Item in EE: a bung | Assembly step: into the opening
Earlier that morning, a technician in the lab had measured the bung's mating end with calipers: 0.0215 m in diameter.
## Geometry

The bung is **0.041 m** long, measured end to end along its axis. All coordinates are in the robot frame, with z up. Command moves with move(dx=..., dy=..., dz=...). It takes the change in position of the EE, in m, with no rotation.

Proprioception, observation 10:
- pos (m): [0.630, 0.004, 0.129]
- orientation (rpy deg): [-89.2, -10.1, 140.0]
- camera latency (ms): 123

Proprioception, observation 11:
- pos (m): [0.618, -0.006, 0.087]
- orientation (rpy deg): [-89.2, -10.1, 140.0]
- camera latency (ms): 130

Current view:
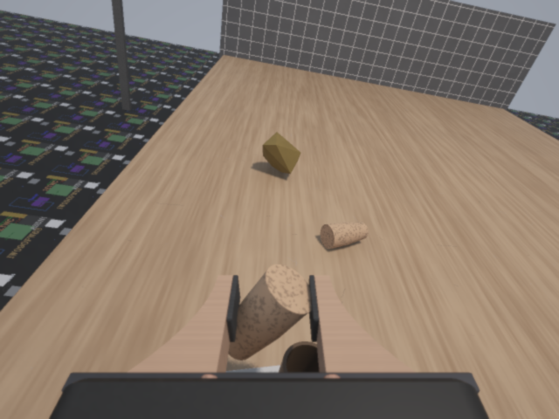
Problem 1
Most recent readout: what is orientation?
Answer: [-89.2, -10.1, 140.0]

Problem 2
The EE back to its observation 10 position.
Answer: move(dx=0.012, dy=0.010, dz=0.042)

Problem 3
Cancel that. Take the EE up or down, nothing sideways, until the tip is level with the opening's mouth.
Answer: move(dx=0.000, dy=0.000, dz=-0.012)
